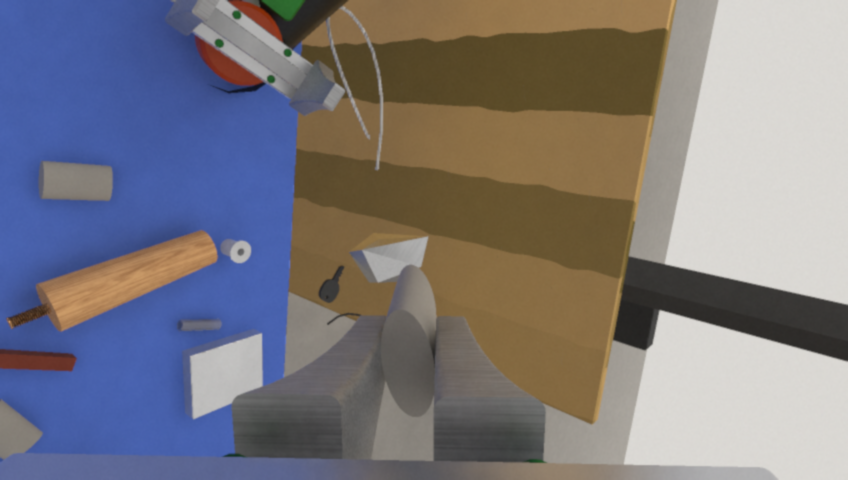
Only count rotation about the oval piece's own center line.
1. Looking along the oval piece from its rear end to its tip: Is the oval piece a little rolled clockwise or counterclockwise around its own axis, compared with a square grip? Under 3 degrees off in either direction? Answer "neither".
Counterclockwise
